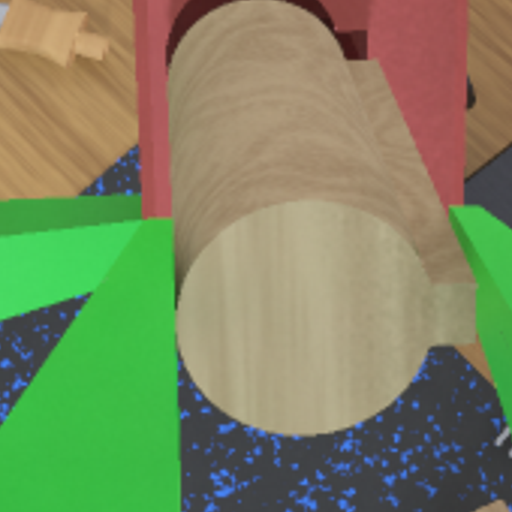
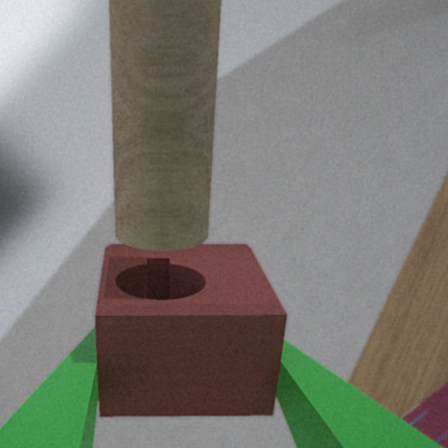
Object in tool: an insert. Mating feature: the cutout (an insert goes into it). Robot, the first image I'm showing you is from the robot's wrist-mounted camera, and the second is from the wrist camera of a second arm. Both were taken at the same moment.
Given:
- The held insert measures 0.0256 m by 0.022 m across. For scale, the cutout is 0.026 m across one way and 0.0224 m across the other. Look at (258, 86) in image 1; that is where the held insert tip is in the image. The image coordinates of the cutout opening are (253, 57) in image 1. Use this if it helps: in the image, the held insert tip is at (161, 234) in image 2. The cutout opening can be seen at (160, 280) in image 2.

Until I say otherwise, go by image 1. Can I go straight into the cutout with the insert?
Yes. It's lined up and straight, so slide it straight in.
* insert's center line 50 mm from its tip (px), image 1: (291, 250)
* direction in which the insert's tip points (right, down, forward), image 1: [-0.05, -0.33, 0.94]
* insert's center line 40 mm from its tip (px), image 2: (164, 45)
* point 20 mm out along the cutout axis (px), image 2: (161, 200)
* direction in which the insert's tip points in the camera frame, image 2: [0.00, 0.89, 0.45]
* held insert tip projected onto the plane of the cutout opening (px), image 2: (160, 280)
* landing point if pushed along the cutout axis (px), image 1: (252, 57)
